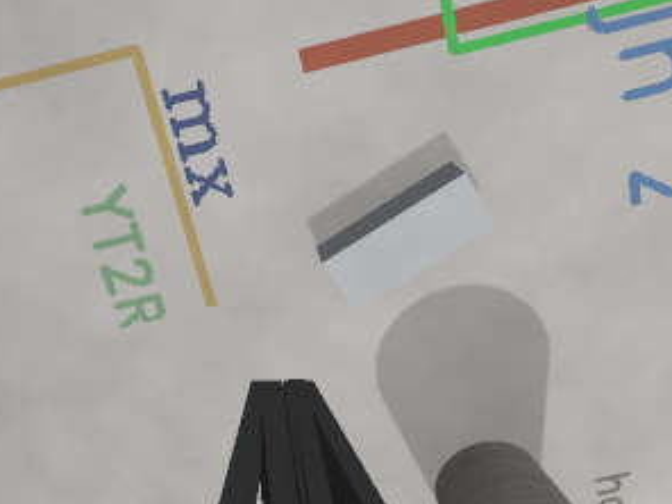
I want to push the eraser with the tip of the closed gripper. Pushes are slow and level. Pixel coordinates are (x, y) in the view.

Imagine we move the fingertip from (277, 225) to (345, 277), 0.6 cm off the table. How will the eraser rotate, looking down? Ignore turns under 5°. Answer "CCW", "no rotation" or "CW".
CCW

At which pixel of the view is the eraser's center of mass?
(403, 236)

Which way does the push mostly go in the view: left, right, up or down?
right
